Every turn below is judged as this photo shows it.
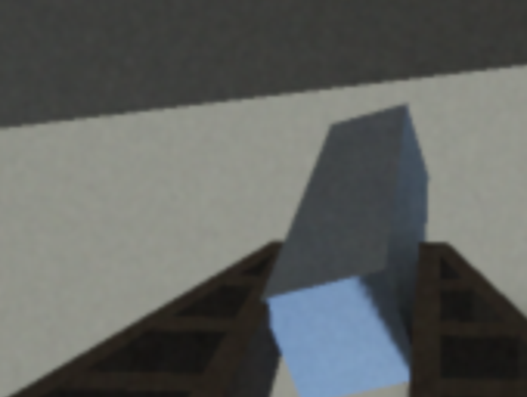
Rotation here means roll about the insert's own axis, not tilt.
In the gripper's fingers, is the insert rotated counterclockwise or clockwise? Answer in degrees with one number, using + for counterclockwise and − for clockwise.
16

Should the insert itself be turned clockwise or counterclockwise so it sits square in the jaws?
clockwise
